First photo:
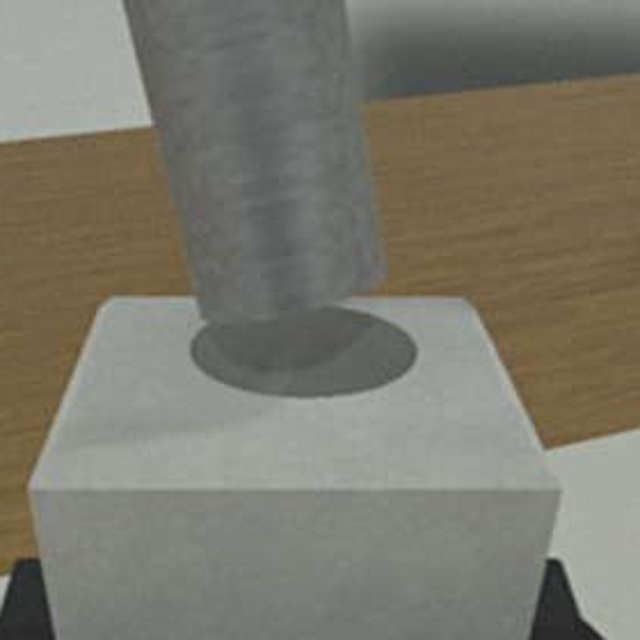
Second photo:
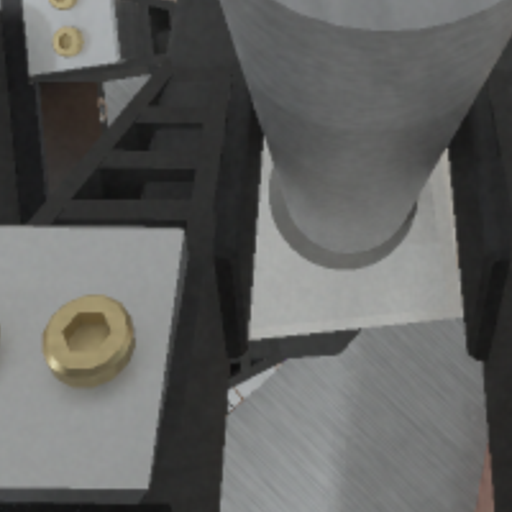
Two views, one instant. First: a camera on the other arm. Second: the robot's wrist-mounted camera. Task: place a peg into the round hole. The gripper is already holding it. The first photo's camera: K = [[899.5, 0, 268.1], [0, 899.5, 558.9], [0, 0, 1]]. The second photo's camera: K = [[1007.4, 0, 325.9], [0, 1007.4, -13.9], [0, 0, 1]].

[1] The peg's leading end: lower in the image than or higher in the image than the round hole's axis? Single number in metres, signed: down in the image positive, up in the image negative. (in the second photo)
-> -0.0012
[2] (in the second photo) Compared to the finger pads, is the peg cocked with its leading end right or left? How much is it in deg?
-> 0°
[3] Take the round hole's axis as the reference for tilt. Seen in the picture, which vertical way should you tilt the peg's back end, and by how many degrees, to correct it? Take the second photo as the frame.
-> Down, 14°
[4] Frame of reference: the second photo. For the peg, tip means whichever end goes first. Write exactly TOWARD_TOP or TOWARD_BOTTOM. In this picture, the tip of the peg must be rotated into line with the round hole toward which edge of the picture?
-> TOWARD_TOP
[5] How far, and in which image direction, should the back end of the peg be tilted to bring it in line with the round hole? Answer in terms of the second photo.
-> 8° to the left
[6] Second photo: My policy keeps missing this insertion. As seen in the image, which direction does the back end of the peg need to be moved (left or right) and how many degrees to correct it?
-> Left, 8 degrees
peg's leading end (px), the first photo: (292, 294)
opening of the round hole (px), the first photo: (303, 346)
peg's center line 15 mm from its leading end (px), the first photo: (257, 117)
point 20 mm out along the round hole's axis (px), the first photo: (308, 112)
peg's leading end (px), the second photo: (348, 186)
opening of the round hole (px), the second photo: (342, 192)
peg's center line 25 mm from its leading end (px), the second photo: (351, 154)
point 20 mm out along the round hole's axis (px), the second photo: (320, 208)
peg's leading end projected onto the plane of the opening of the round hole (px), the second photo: (352, 184)
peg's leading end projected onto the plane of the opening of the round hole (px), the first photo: (291, 339)
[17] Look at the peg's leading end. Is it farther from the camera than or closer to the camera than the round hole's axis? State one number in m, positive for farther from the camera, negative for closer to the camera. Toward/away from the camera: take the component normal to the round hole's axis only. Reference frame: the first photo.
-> 0.0016
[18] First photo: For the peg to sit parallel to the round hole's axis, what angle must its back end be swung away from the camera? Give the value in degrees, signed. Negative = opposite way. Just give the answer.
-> -10
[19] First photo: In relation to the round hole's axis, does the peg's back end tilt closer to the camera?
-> no
